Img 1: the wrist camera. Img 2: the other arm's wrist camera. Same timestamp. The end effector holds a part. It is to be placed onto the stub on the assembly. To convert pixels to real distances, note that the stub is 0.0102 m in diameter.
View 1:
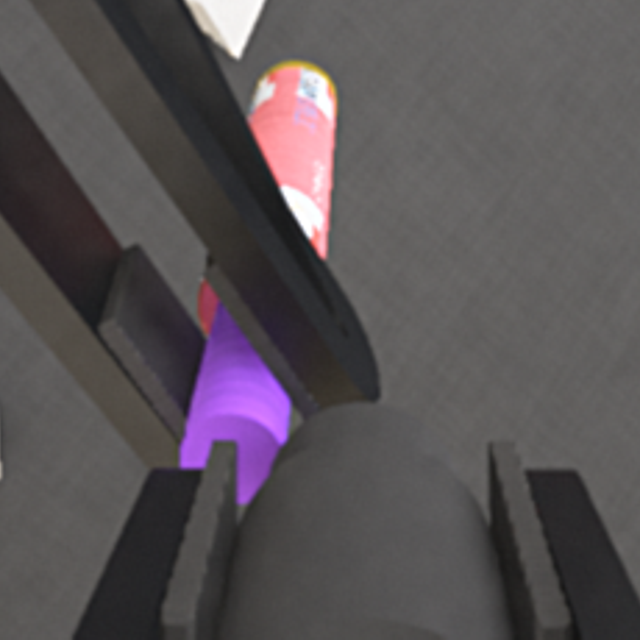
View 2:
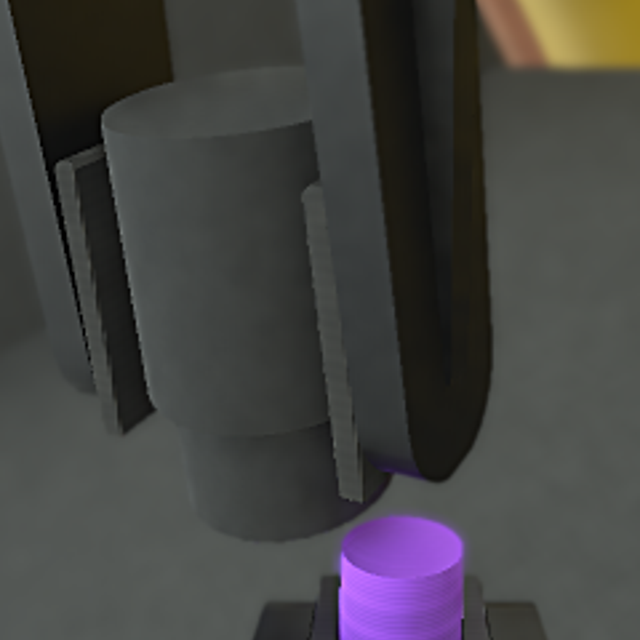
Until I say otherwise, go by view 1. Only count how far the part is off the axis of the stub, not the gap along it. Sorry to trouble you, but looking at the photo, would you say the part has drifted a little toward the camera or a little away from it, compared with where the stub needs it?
away
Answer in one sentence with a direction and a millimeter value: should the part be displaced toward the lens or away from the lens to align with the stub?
It should be displaced 1.4 mm toward the lens.
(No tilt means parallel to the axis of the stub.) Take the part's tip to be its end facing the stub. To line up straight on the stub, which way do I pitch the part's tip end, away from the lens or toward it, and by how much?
Toward the lens, 12°
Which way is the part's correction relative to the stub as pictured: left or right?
Left
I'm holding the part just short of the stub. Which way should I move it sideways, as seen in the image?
Left.
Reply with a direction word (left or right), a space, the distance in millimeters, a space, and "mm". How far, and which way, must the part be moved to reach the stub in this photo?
left 13.1 mm
